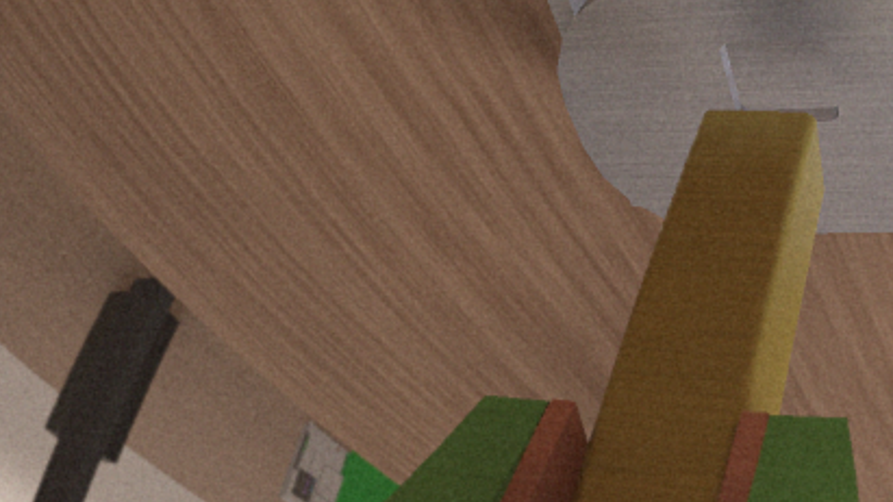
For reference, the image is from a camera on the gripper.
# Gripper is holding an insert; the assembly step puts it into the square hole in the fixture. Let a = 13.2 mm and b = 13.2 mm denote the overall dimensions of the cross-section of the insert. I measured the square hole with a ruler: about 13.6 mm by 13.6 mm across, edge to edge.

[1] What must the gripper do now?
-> Swing the insert's back end 3° right and 3° away from the camera, pivoting on its tip. Roll it 3° counterclockwise, as seen from its back end. Then guide it straight in.
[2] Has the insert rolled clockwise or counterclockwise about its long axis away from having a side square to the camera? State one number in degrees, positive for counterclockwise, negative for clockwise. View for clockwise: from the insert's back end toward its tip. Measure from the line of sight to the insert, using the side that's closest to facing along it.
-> +19
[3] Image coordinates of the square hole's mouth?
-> [780, 83]
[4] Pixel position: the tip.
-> [766, 150]
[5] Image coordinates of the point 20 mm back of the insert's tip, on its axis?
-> [728, 282]
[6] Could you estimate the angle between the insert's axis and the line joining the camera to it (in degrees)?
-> 44
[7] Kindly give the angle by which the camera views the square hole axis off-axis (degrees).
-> 43
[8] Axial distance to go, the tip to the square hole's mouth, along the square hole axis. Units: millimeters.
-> 11.9 mm
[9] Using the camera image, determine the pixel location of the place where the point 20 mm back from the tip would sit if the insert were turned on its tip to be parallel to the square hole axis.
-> [737, 290]
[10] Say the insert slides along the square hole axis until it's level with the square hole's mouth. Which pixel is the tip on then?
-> [780, 82]
